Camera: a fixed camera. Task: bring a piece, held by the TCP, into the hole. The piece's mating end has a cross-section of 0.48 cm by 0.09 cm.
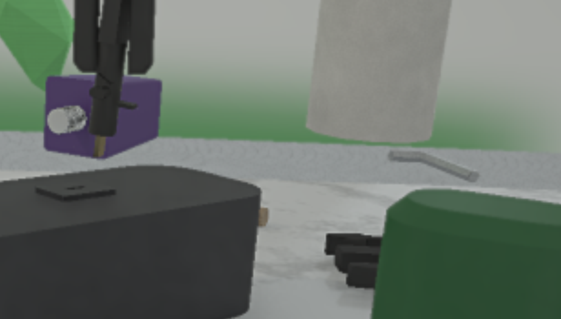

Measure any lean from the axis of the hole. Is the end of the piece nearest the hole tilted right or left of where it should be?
left

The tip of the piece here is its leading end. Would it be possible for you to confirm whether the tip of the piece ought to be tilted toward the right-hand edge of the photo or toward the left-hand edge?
It ought to be tilted toward the right-hand edge.

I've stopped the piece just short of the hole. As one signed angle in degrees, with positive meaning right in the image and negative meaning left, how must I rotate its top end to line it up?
-4°

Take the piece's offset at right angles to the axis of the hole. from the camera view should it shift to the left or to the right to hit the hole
to the left

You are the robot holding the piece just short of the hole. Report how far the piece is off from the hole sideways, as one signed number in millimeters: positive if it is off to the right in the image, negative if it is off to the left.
+4.7 mm
